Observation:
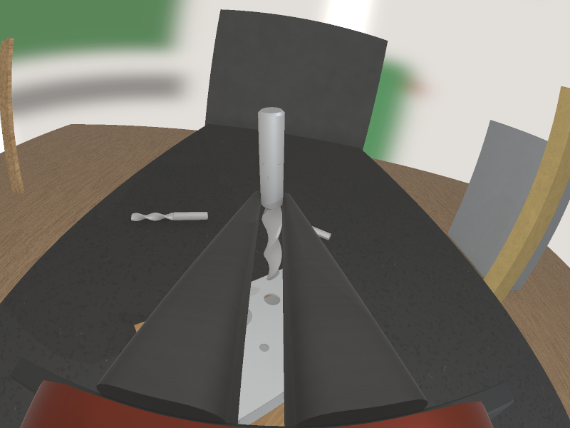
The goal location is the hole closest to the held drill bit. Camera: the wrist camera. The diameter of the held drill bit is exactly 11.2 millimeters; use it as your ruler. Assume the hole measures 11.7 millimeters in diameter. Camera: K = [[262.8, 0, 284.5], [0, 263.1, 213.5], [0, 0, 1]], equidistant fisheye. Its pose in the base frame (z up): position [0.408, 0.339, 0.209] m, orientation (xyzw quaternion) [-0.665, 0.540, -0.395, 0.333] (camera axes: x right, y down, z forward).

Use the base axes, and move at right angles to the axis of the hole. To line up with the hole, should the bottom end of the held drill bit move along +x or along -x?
-x

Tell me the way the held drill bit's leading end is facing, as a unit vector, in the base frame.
[0.21, -0.12, -0.97]

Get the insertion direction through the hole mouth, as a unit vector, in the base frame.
[0.00, 0.00, -1.00]

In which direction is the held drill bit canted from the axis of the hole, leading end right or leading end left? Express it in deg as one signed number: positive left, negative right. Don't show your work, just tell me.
-7

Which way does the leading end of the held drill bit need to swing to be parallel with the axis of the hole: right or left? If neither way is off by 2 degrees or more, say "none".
Left

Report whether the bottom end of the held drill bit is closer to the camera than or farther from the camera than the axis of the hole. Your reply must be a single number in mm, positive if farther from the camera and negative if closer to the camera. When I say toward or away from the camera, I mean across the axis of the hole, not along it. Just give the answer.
3.6

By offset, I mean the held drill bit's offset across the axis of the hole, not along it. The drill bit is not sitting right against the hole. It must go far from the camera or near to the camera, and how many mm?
Near to the camera, by 3.6 mm.

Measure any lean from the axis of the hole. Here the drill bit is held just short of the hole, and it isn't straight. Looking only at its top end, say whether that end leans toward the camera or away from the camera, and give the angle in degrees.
Toward the camera, 12°

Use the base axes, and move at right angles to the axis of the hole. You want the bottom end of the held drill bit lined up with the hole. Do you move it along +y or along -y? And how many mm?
-y, 2.4 mm

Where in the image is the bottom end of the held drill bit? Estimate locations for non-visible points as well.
(273, 275)

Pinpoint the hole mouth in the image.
(272, 298)

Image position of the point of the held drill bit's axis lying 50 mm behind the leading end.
(272, 218)

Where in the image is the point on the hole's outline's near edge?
(270, 304)

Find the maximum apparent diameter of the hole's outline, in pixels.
17 px

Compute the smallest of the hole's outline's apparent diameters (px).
12 px

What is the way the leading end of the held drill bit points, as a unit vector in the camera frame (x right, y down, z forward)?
[-0.02, 0.77, 0.64]
